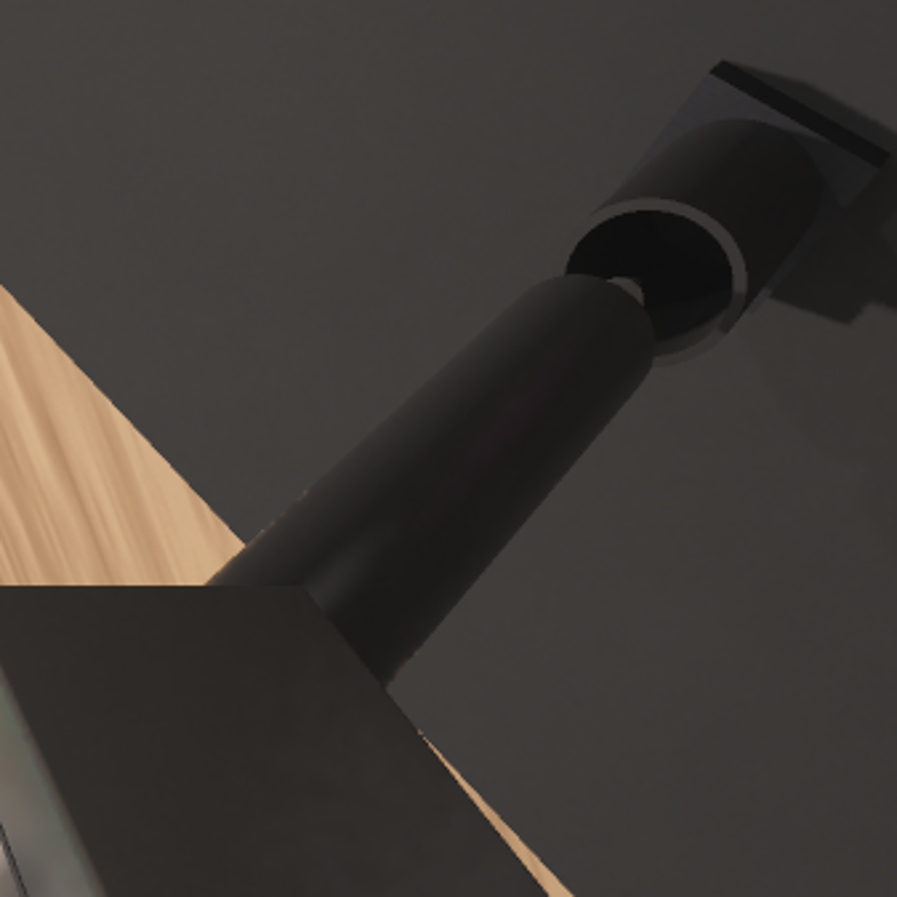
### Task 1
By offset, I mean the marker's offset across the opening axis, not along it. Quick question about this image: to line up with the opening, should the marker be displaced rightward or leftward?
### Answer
It should be displaced rightward.
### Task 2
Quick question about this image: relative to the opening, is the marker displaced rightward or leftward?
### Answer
It's displaced leftward.
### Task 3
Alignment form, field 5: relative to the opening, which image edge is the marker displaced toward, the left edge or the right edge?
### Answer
Left edge
